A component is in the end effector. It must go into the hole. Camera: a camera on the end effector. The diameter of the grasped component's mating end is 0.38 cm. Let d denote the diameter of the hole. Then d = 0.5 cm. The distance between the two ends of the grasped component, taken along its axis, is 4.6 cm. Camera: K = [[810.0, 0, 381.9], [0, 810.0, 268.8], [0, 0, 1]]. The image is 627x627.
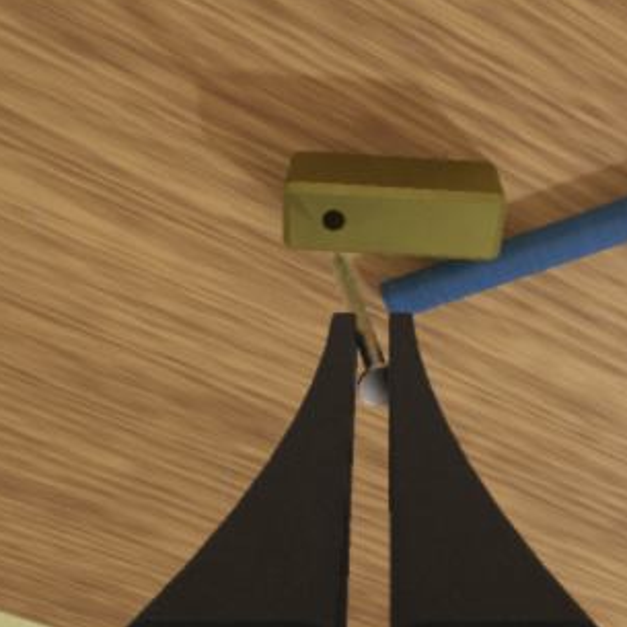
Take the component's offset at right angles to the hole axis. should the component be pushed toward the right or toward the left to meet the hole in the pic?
toward the left
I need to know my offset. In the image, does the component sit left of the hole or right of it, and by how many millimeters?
Right of it, 1.2 mm
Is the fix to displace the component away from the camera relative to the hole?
No
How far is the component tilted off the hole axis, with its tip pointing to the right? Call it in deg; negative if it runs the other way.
-13
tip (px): (335,252)
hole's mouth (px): (333,221)
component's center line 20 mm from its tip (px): (353,302)
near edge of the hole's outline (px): (334,211)
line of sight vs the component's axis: 31°
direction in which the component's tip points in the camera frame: [-0.22, -0.50, 0.84]
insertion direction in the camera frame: [0.00, -0.51, 0.86]
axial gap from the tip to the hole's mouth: 0.0048 m
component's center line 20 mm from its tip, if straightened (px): (330,304)
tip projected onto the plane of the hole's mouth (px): (336,241)
